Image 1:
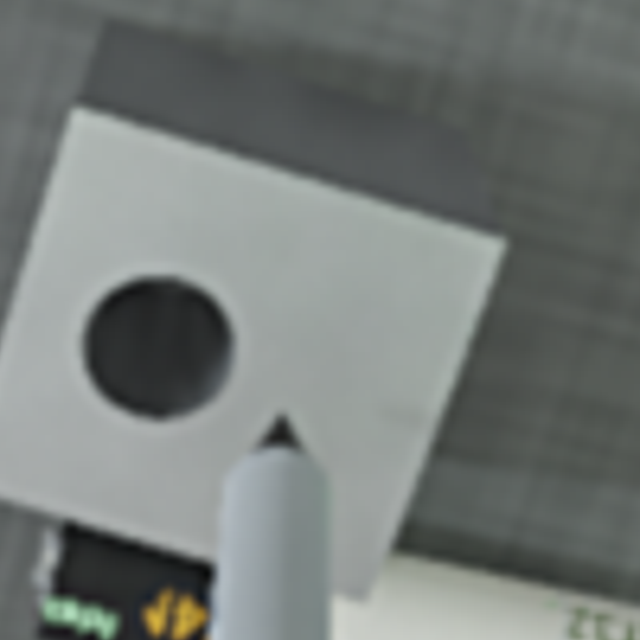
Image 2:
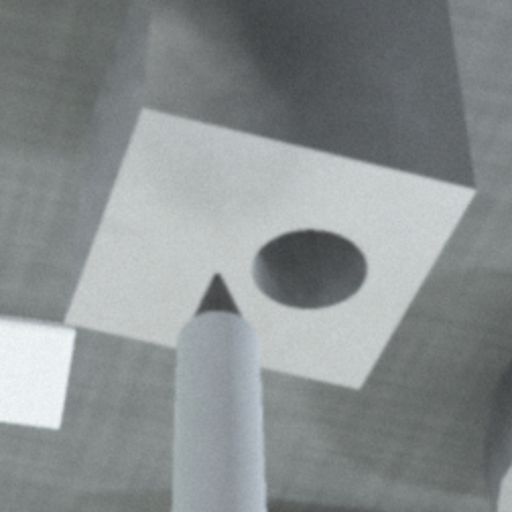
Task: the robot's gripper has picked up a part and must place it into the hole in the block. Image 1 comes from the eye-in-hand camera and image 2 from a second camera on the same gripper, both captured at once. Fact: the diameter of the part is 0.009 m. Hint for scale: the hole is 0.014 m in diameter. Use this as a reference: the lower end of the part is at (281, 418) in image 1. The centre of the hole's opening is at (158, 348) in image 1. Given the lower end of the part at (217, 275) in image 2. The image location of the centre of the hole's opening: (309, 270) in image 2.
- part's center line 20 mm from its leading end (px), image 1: (276, 546)
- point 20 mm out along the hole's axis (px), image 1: (147, 433)
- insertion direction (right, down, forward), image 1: [0.06, -0.22, 0.97]
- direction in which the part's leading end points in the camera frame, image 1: [0.08, -0.37, 0.93]
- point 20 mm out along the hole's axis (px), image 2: (313, 399)
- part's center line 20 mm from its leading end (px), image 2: (218, 389)
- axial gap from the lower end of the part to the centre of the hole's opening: 5.4 mm
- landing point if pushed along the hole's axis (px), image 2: (218, 243)
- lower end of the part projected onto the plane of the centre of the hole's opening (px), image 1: (281, 395)

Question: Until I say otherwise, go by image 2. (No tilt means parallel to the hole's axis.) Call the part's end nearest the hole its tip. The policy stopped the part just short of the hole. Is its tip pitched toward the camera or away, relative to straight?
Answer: Its tip is pitched away from the camera.

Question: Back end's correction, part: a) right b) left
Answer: b

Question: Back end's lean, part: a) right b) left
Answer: a

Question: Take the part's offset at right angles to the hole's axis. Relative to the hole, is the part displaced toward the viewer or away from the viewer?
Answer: Toward the viewer

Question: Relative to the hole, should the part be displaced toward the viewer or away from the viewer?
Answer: Away from the viewer
